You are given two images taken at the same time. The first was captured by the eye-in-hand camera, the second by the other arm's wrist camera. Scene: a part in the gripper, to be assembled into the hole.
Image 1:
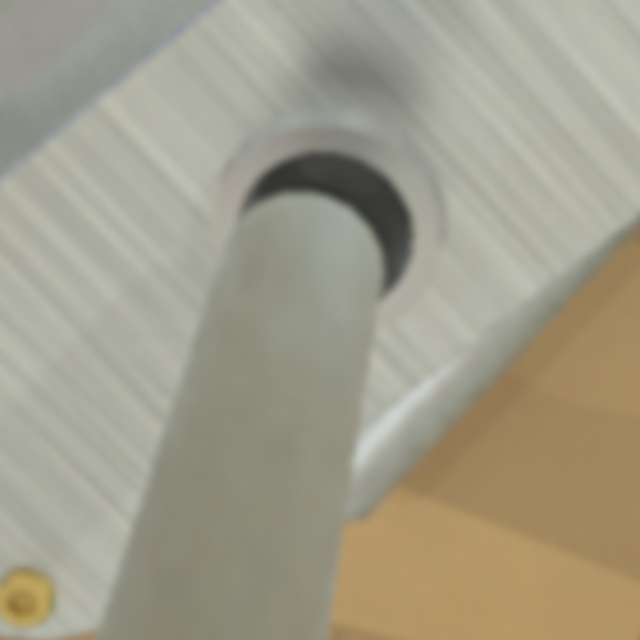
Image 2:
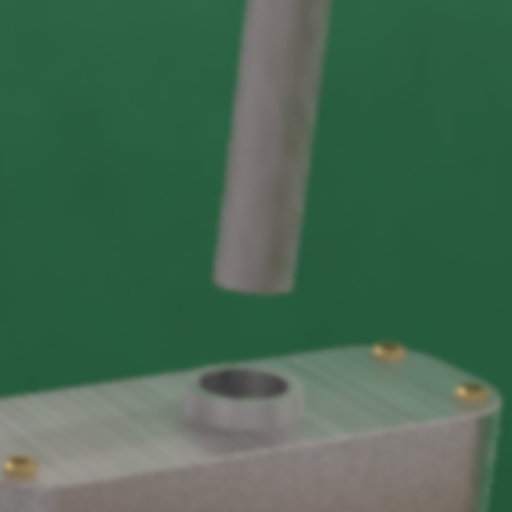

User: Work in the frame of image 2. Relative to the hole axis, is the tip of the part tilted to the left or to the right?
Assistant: left
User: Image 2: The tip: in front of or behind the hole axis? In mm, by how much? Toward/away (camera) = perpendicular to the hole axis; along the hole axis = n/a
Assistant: 2.3 mm behind
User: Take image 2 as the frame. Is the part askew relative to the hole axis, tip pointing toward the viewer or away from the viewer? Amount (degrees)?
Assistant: 3° toward
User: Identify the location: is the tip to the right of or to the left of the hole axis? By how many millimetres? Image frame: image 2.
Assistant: 0.2 mm right
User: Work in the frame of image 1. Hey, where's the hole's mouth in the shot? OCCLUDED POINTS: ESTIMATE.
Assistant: (326, 234)
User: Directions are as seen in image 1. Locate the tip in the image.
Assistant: (301, 270)
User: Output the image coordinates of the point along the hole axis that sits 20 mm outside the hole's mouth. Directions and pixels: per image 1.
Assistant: (289, 355)
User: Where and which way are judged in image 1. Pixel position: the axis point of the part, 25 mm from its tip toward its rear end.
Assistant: (266, 416)
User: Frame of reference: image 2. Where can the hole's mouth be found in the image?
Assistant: (243, 383)
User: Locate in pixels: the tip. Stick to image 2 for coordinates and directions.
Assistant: (252, 283)
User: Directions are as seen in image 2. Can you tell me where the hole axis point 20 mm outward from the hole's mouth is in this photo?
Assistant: (255, 228)
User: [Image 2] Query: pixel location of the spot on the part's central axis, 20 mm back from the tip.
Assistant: (273, 121)
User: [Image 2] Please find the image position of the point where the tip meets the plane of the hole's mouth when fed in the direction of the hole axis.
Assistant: (245, 377)
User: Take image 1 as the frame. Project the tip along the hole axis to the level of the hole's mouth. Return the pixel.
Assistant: (323, 200)
